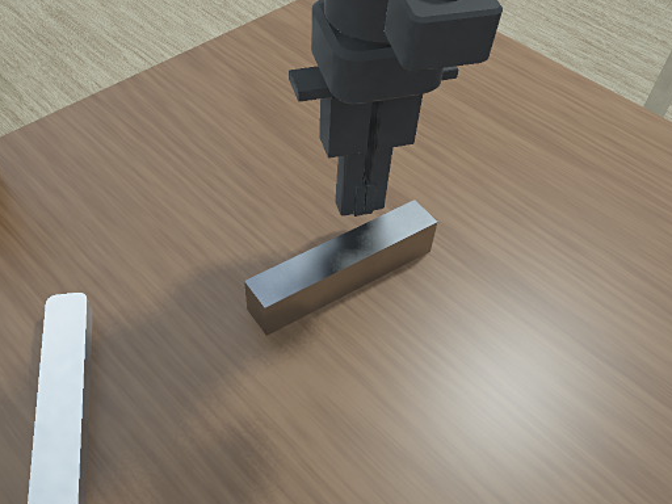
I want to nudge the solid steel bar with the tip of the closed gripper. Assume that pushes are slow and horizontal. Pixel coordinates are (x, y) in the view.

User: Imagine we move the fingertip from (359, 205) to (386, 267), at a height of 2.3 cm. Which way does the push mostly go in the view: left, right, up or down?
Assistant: down

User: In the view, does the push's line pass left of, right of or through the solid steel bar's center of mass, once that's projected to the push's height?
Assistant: Right of it

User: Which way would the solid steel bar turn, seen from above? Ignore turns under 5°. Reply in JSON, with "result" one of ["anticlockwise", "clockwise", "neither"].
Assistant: {"result": "clockwise"}
